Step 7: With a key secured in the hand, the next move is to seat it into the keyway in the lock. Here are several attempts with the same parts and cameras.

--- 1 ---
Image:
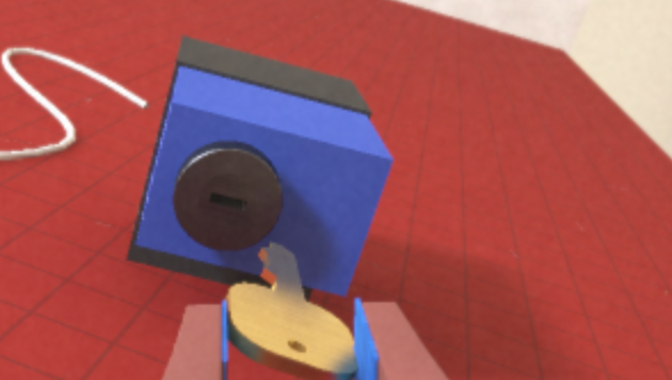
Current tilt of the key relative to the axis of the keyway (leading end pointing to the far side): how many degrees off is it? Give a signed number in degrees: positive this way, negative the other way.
-0.4

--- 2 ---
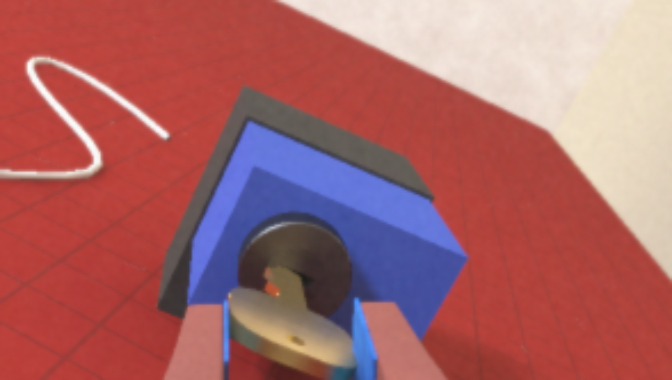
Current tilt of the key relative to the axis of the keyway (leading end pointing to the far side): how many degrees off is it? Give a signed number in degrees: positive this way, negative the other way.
6.5

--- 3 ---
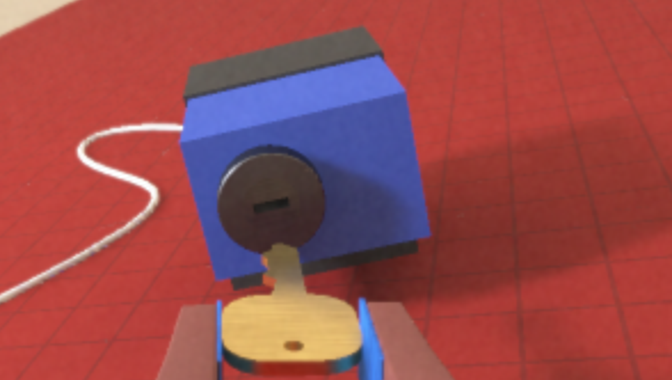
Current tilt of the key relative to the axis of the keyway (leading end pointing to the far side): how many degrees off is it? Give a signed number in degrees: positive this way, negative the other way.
0.3
